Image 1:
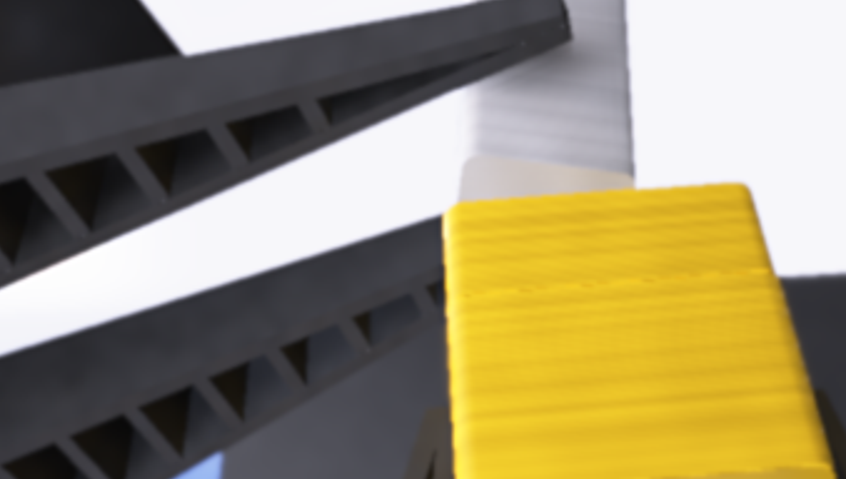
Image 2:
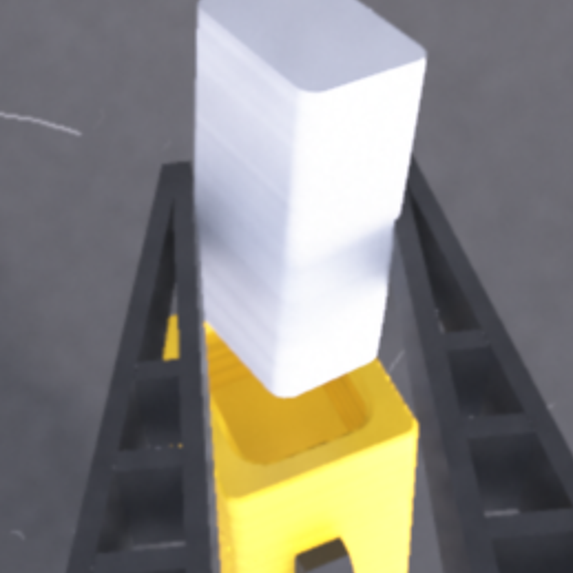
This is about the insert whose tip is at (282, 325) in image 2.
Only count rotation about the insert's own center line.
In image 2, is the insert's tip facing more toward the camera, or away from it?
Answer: Away
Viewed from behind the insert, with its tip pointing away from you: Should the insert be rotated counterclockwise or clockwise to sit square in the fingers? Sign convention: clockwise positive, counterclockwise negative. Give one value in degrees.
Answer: 30
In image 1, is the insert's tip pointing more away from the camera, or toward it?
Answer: Toward
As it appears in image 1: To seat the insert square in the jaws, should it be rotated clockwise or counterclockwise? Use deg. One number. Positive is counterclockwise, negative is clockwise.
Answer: 30
